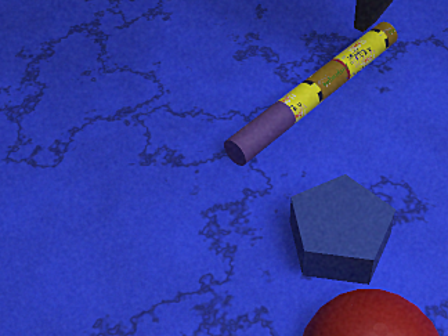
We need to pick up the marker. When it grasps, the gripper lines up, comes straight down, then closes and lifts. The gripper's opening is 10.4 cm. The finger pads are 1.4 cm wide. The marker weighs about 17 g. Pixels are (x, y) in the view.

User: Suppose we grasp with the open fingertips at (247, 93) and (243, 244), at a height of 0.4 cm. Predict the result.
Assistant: It slips out as the fingers close.
